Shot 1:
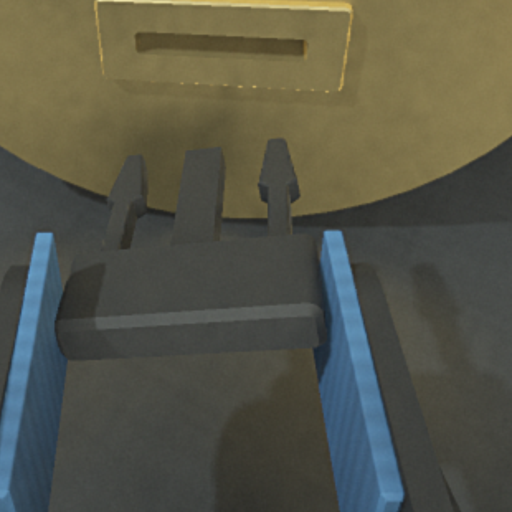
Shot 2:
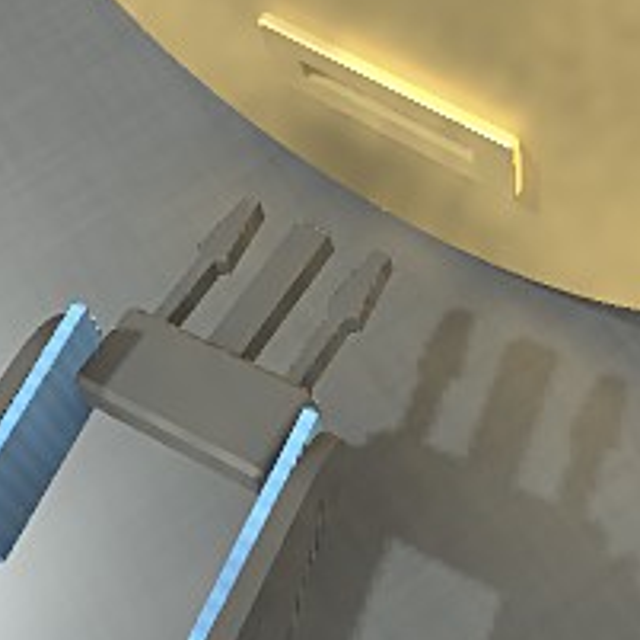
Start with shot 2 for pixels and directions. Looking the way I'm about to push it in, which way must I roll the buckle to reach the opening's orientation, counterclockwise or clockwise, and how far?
Clockwise, 12°.

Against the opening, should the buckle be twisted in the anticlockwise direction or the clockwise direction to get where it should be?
clockwise

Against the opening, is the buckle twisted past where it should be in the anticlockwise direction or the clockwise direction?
anticlockwise

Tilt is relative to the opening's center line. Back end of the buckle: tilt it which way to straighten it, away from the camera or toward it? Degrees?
Away from the camera, 11°

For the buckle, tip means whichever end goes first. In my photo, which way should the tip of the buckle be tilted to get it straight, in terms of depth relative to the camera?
Toward the camera

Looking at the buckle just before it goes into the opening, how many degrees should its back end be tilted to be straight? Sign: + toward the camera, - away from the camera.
-11°

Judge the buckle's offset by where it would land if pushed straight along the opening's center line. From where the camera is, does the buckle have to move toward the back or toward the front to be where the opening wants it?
front

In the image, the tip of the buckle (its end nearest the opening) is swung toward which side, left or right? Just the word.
right

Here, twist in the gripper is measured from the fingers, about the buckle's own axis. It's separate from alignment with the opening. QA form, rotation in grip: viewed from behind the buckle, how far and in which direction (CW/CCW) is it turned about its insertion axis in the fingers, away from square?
11° CCW
